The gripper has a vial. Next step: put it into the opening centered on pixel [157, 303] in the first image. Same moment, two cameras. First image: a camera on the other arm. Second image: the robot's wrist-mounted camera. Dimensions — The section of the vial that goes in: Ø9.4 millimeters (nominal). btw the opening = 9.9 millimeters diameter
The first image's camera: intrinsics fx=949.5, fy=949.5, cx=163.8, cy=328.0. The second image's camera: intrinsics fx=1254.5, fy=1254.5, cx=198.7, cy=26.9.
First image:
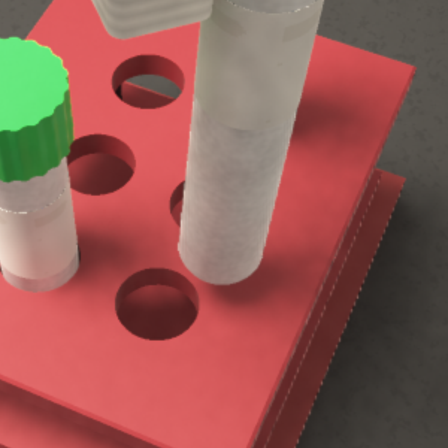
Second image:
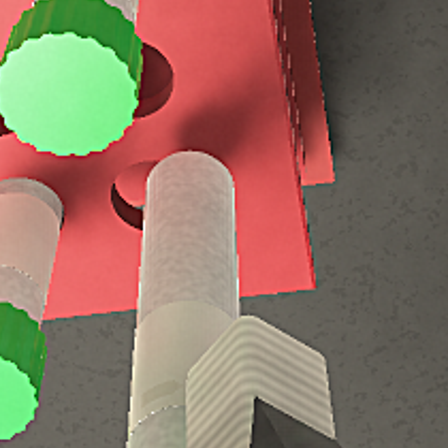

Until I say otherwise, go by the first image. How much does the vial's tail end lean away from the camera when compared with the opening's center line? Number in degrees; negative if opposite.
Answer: 1
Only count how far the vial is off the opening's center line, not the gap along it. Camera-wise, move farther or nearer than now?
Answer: Nearer
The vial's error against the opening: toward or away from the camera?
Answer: Away
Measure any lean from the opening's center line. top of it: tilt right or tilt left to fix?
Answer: left
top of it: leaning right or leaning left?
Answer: right
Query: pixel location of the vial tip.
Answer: (219, 253)
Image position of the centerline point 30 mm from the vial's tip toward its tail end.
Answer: (253, 50)
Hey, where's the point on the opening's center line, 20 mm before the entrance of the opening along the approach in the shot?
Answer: (157, 198)
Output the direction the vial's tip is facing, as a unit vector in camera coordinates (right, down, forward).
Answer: [-0.04, 0.50, 0.87]
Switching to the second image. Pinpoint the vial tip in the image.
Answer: (190, 184)
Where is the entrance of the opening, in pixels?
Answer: (154, 197)
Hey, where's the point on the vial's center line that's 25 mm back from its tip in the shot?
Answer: (188, 340)
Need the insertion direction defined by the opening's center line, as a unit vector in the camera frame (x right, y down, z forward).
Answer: [0.02, -0.46, 0.89]
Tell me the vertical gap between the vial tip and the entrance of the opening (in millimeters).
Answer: 6 mm
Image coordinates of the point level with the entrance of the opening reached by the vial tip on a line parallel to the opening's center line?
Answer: (191, 151)
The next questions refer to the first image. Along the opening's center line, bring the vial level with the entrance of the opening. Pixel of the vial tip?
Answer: (216, 283)
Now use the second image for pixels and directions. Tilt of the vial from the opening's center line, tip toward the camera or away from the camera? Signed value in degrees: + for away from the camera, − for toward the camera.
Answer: 2
